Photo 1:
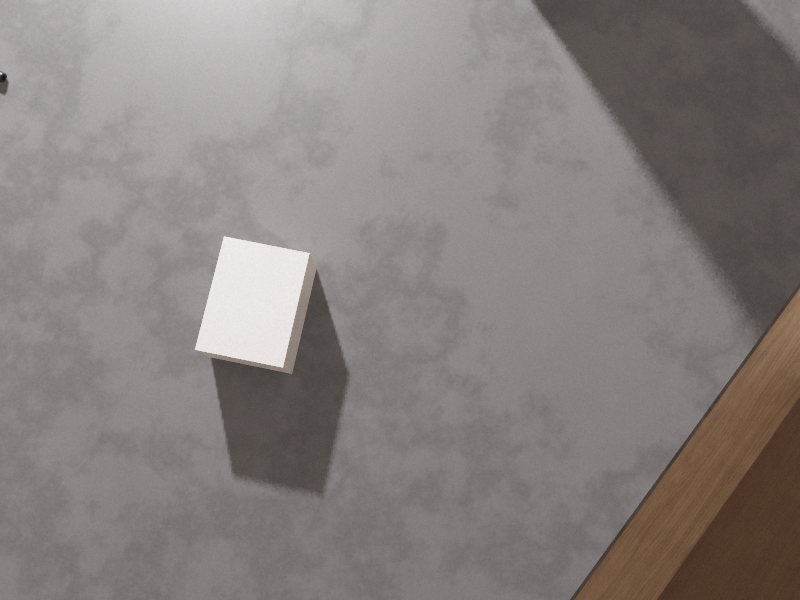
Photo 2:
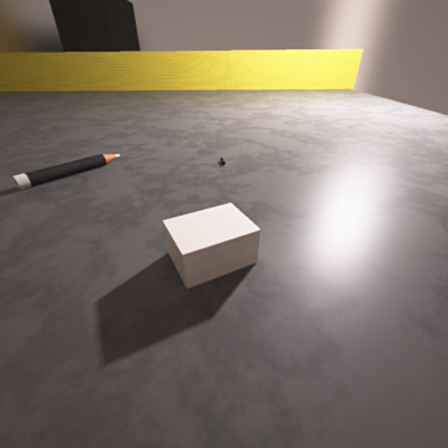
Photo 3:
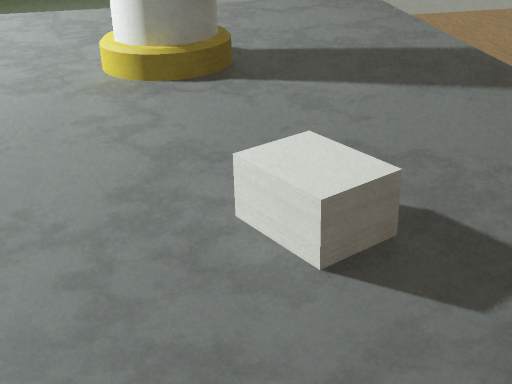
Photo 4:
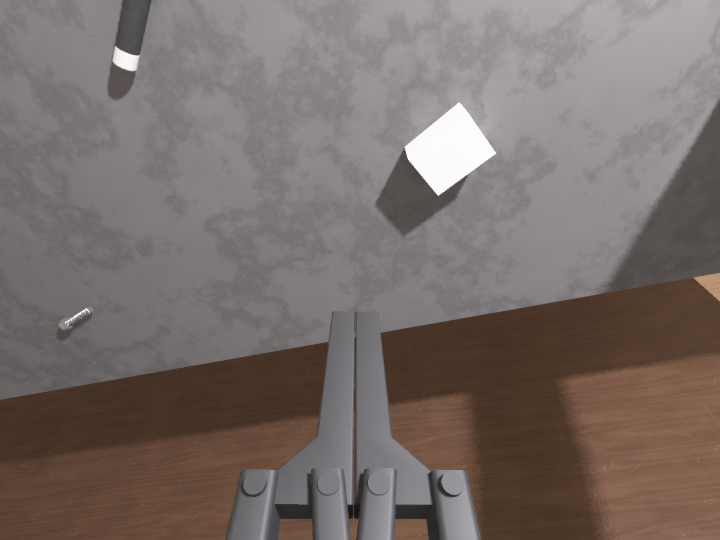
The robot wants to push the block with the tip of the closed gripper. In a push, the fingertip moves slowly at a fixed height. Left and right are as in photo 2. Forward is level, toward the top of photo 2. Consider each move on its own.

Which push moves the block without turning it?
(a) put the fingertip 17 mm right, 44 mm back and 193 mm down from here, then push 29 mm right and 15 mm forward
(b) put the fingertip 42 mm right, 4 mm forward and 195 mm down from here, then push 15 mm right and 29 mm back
(b)
